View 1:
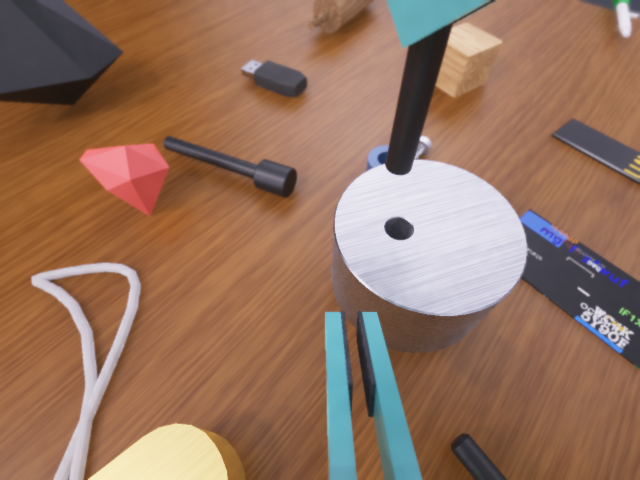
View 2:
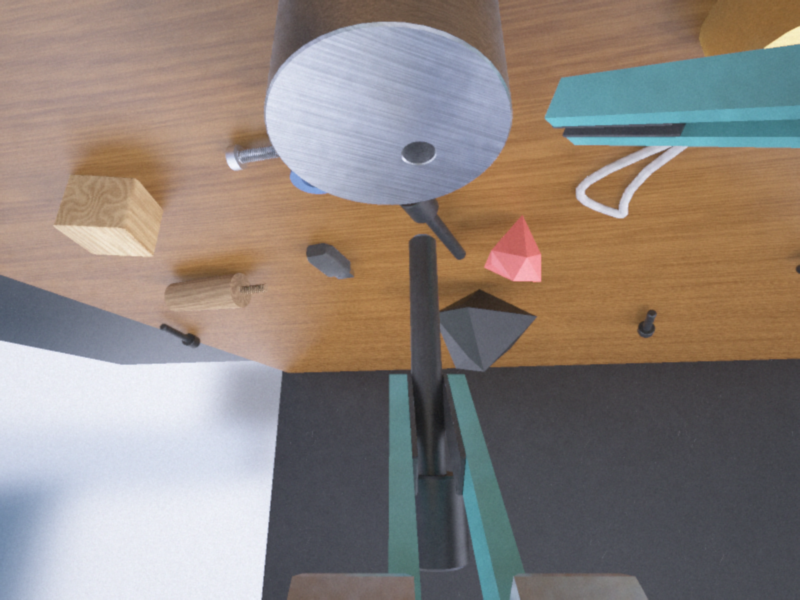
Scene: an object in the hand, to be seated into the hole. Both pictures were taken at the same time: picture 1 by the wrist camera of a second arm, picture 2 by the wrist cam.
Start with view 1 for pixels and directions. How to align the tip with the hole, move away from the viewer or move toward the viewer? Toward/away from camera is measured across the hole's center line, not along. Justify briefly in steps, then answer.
View 1: tip at [397, 168], hole at [399, 228]
View 2: tip at [422, 238], hole at [418, 153]
Let g be the gap along the axis, d the offset away from view 1's camera, and s the offset to the right in view 1
s ≈ -5.0 mm
In view 1 it looks 15.5 mm out along the axis: 0.61 g + 0.79 d + 0.03 s = 15.5
In view 2 it looks 0.3 mm across the axis (right is positive): -0.89 d - 0.46 s = 0.3
Solving: g = 22.7 mm, d = 2.2 mm
Answer: toward
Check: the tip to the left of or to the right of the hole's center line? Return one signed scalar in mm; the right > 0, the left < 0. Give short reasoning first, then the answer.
Tip at [397, 168], hole at [399, 228]
Gap along the axis ≈ 22.7 mm
Pushed straight in, it lands at [385, 218]
Its miss has a component of 15.4 px to the left
Scale that way ≈ 3.11 px/mm
Offset = 15.4 / 3.11 = 5.0 mm
Answer: -5.0
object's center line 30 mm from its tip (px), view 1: [423, 61]
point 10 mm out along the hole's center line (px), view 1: [405, 208]
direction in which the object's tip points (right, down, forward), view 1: [0.01, 0.56, 0.83]
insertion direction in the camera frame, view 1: [0.01, 0.56, 0.83]
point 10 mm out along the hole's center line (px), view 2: [419, 185]
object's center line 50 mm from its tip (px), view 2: [428, 440]
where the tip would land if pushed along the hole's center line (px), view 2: [420, 166]
